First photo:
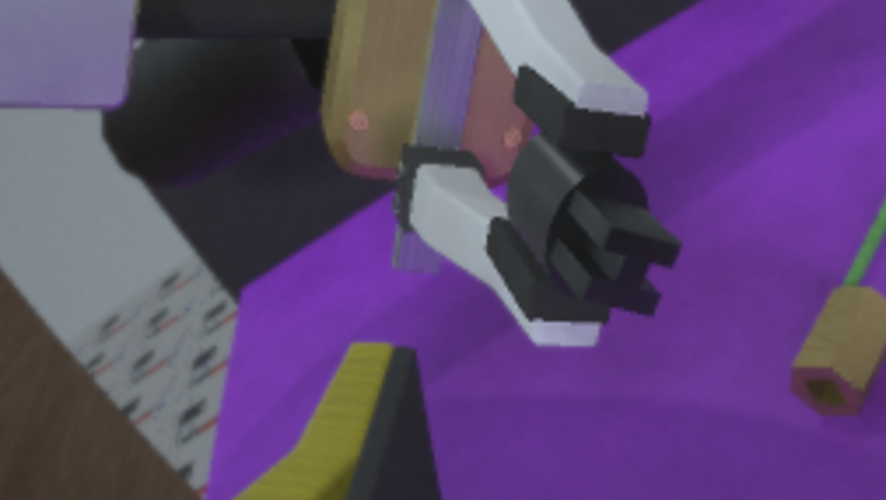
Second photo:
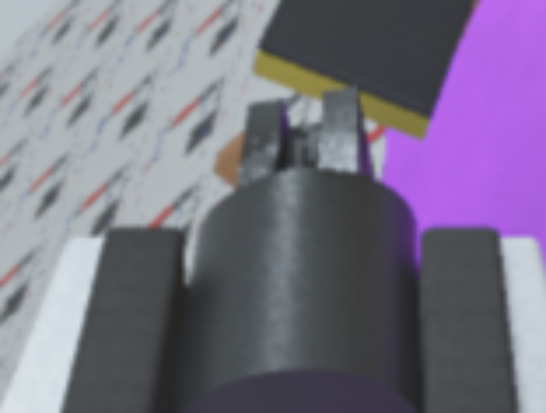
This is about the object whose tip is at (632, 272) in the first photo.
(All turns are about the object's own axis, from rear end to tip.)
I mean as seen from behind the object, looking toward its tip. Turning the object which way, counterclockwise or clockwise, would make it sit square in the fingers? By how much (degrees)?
10° clockwise

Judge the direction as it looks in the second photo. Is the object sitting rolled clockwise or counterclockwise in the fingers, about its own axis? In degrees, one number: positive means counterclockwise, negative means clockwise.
+10

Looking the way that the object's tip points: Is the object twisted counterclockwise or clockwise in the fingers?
Counterclockwise

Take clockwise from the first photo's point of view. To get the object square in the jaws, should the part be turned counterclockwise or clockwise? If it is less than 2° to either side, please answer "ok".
Counterclockwise
